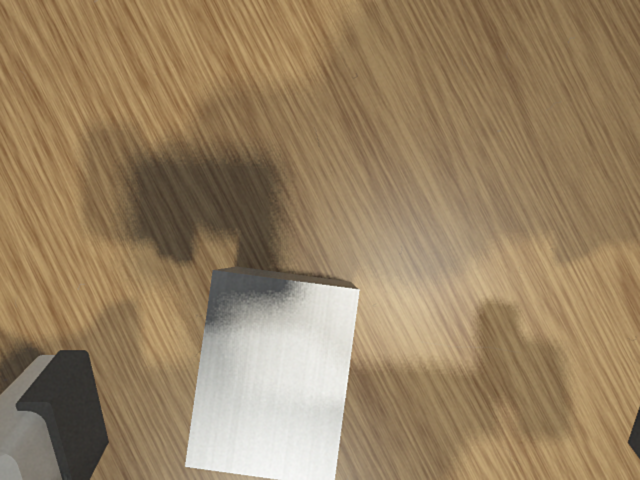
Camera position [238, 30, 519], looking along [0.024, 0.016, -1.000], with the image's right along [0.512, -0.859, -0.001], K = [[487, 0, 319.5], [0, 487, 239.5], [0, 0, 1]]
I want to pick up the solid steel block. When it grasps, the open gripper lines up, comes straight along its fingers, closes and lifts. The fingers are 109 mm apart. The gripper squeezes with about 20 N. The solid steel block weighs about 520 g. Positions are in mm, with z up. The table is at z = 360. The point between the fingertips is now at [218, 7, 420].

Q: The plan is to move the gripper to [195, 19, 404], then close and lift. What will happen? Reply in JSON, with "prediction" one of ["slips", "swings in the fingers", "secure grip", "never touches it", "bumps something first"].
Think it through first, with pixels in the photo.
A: Open fingertips: [35, 434] and [500, 434]
Their height above the table: 44 mm
Way in: clear.
Between the pads: nothing. They close 4 mm short of it.
Answer: {"prediction": "never touches it"}
